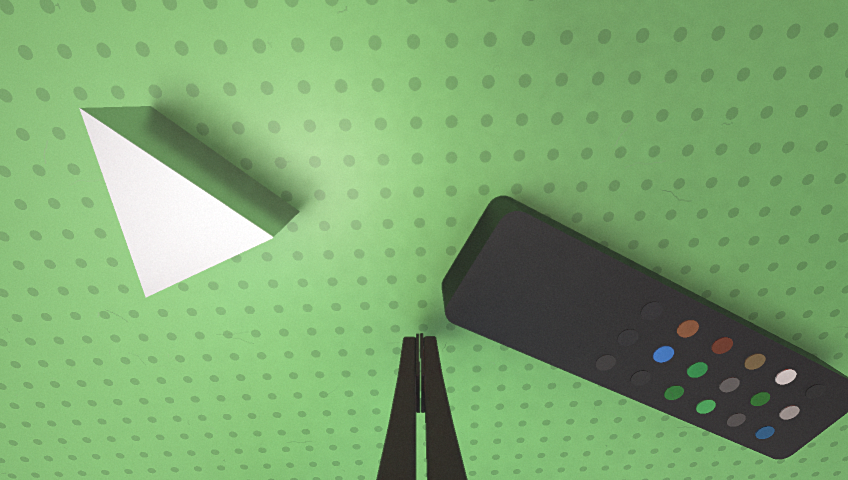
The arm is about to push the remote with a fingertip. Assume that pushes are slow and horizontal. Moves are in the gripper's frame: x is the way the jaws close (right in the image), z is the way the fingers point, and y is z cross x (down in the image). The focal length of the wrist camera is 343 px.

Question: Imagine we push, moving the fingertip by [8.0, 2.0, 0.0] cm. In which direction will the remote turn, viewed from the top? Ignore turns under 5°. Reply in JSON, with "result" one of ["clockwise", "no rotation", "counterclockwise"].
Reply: {"result": "no rotation"}

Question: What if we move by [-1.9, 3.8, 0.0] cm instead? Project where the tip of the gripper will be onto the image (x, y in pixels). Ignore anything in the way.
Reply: [374, 427]

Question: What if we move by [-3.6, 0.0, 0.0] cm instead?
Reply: [318, 352]

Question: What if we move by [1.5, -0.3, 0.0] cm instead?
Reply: [460, 343]

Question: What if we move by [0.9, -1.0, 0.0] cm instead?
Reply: [445, 327]
